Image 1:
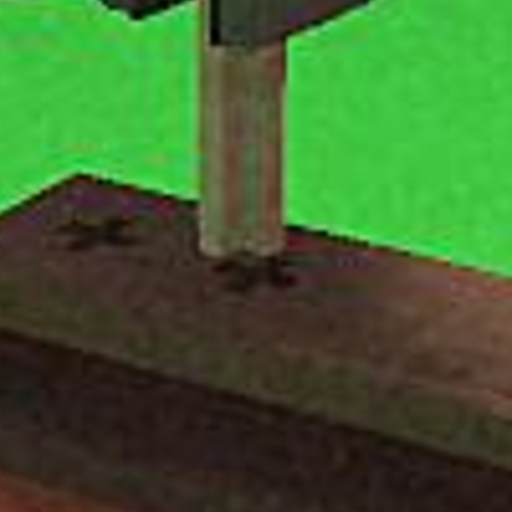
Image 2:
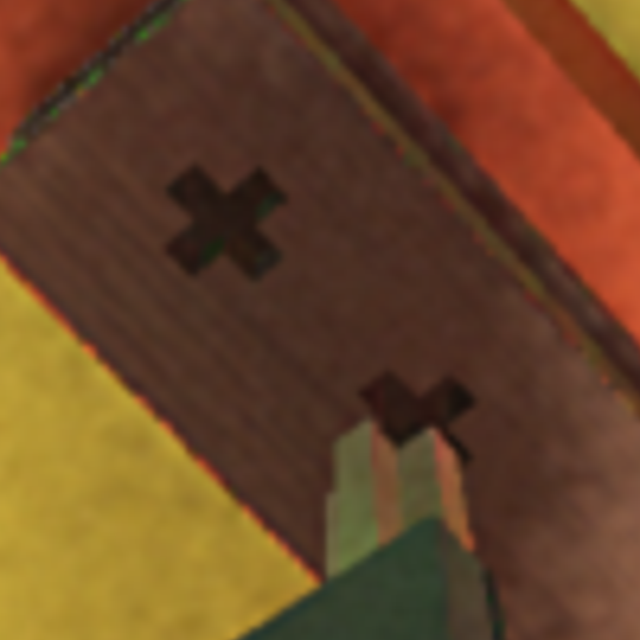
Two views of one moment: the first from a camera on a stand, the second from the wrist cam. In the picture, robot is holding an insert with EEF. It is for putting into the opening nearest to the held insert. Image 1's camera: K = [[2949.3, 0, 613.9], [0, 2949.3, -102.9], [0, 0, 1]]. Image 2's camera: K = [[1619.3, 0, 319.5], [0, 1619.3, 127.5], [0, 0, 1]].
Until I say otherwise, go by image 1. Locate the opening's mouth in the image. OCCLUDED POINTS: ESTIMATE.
[256, 274]
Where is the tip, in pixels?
[240, 241]
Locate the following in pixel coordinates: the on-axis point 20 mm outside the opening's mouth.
[249, 116]
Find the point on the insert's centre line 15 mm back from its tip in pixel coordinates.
[241, 123]
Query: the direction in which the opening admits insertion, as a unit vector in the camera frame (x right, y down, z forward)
[0.00, 0.95, 0.30]
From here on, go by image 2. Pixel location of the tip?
[391, 474]
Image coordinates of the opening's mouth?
[415, 426]
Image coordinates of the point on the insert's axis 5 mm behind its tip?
[393, 507]
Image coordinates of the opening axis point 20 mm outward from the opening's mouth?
[421, 552]
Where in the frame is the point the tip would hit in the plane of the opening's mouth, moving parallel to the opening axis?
[390, 444]
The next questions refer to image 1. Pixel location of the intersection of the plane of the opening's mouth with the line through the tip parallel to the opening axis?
[242, 282]
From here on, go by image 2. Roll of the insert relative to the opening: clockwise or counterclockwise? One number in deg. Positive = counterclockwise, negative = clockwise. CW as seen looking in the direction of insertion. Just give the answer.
-5.0
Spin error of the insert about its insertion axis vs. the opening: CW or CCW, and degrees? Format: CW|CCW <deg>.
CW 5.0
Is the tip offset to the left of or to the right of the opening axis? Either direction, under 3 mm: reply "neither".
neither
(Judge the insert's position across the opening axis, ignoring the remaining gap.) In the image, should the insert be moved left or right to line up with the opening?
Right
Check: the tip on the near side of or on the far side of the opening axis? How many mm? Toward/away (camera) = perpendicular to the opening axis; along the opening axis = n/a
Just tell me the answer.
2 mm to the far side
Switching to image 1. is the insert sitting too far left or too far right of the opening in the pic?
too far left
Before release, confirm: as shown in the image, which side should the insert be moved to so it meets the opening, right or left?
Right
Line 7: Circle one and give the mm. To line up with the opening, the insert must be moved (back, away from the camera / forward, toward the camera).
Back, away from the camera, 2 mm
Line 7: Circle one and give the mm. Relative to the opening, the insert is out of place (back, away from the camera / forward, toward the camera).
Forward, toward the camera, 2 mm
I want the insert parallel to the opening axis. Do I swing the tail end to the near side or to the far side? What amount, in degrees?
1.8 deg to the far side
